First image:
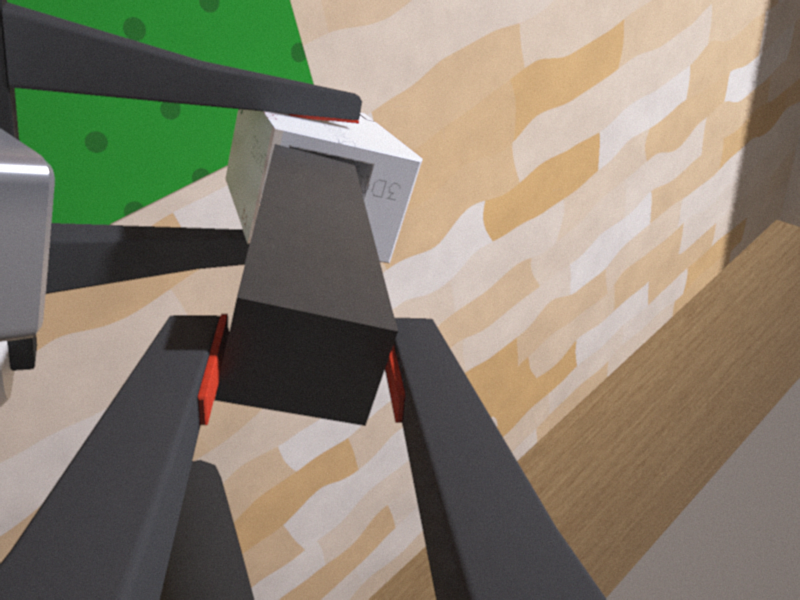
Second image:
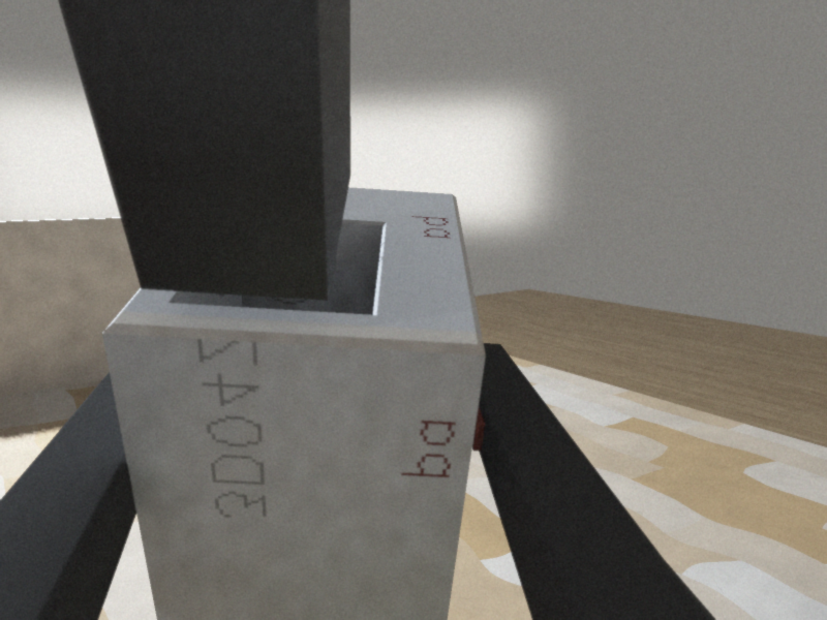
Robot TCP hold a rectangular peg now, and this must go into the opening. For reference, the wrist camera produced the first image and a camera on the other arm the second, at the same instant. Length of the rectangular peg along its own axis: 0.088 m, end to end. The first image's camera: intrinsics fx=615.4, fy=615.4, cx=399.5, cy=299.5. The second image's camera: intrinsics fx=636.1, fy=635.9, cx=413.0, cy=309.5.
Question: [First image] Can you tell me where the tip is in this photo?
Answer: (308, 183)
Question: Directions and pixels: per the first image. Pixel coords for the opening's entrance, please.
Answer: (324, 188)
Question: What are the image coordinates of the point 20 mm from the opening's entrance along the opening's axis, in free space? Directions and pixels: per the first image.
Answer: (344, 215)
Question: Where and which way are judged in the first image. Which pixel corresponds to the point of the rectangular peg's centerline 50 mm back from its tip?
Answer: (307, 256)
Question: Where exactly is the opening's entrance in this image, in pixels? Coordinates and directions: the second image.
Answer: (294, 256)
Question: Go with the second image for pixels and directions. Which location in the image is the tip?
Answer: (259, 224)
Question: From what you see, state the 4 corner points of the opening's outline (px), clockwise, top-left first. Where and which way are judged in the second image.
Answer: (236, 213), (383, 222), (372, 313), (173, 301)
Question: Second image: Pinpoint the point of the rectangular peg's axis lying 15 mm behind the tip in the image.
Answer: (241, 67)
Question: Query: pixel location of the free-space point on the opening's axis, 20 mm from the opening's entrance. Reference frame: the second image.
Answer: (290, 59)
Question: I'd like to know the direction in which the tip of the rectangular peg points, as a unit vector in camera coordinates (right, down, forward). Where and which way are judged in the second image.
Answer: [-0.06, 0.75, 0.66]
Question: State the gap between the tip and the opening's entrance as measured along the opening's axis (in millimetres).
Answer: 5.9 mm
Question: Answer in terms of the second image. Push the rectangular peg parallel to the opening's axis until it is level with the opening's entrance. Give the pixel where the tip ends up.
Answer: (262, 280)
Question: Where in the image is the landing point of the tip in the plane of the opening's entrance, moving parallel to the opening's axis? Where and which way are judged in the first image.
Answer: (303, 176)
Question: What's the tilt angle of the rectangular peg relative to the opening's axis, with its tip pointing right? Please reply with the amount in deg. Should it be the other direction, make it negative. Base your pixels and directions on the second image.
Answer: 3
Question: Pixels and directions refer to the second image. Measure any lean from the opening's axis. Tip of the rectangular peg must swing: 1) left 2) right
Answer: 1
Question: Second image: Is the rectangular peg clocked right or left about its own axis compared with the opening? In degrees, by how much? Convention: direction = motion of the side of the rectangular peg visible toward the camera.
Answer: 0 degrees
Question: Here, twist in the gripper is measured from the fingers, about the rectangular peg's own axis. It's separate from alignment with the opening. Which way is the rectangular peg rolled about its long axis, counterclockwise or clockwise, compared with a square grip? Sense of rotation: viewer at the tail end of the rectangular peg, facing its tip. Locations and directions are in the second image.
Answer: clockwise
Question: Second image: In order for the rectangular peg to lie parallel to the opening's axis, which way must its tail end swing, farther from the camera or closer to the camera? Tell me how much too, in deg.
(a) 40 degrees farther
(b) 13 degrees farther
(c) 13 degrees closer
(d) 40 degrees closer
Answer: b
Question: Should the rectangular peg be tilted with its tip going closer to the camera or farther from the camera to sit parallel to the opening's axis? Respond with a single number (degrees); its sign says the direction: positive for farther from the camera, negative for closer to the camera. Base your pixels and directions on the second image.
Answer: -13
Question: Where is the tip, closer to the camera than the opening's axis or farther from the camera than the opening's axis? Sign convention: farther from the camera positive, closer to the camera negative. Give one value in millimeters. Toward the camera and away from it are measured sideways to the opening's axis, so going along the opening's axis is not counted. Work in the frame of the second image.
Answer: -5.8
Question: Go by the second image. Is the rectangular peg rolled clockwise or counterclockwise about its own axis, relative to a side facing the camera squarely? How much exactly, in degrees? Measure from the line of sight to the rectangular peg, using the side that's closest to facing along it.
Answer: clockwise, 15 degrees
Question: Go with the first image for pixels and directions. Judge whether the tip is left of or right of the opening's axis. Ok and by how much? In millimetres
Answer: left, 5.4 mm
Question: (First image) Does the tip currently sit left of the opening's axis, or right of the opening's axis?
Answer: left
